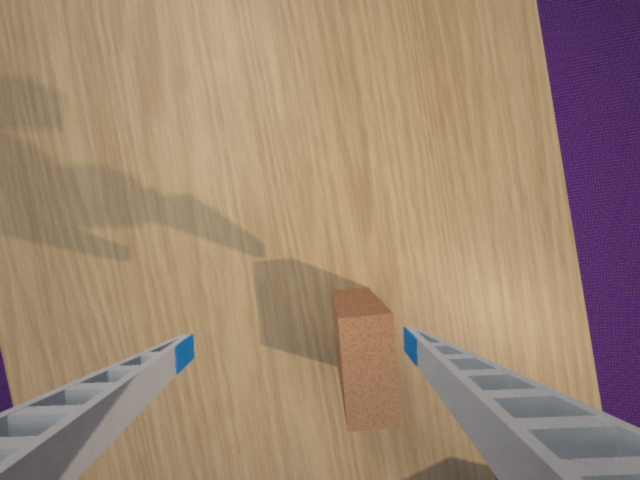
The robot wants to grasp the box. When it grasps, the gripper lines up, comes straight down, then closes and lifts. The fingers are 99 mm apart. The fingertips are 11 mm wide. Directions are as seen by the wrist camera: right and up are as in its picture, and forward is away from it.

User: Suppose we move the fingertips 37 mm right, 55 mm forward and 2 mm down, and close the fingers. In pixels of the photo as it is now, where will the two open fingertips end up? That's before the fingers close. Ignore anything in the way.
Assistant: [287, 315] and [429, 310]

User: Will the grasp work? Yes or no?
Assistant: Yes

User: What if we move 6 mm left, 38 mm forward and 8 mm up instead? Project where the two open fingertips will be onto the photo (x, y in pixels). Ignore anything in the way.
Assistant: [215, 307] and [373, 302]

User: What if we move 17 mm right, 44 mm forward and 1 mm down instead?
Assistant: [255, 318] and [407, 313]

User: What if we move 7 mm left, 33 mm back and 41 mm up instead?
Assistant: [123, 267] and [415, 258]

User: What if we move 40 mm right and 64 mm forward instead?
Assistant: [293, 308] and [428, 303]
